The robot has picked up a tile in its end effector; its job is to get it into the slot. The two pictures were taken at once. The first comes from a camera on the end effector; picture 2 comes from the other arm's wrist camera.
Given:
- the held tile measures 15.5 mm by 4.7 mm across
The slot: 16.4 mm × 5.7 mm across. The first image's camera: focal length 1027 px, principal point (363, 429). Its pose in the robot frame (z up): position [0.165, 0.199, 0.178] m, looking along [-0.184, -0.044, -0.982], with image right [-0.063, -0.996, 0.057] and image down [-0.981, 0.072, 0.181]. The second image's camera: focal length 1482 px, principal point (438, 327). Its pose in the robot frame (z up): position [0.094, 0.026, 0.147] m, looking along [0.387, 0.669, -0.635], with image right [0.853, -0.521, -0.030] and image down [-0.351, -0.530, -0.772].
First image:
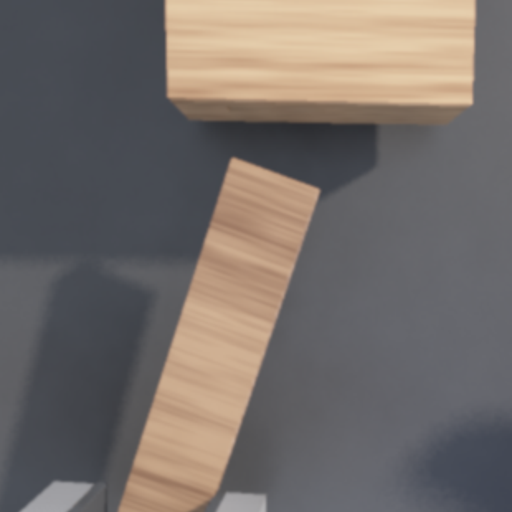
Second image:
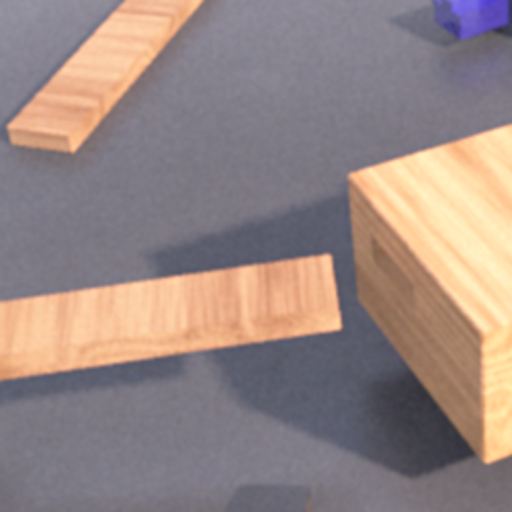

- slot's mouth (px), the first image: (276, 109)
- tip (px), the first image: (276, 173)
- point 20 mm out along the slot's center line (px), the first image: (277, 229)
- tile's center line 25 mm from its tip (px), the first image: (231, 311)
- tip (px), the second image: (335, 291)
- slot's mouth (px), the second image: (392, 272)
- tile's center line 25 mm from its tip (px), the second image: (185, 313)
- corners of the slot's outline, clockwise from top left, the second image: (371, 233), (413, 284), (415, 311), (372, 260)
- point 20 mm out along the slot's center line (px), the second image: (283, 308)
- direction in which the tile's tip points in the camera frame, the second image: [0.99, -0.15, 0.06]
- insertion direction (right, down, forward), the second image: [0.89, -0.31, 0.34]
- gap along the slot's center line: 11 mm
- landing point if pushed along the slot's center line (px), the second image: (392, 272)
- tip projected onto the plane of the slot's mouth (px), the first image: (276, 110)
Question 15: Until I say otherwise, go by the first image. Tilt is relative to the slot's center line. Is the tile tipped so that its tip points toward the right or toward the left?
Its tip points toward the right.
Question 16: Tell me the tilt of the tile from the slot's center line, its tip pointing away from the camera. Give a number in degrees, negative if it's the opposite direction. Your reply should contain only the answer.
-3
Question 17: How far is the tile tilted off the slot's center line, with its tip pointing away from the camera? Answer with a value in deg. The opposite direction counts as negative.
-3
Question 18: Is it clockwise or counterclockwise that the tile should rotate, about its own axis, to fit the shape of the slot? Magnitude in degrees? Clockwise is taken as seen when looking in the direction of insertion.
clockwise, 5 degrees
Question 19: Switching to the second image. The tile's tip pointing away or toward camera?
toward
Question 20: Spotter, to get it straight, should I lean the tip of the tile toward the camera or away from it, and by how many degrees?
Away from the camera, 16°
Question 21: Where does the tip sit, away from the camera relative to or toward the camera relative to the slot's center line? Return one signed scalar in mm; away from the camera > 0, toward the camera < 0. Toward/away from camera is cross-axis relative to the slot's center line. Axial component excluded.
0
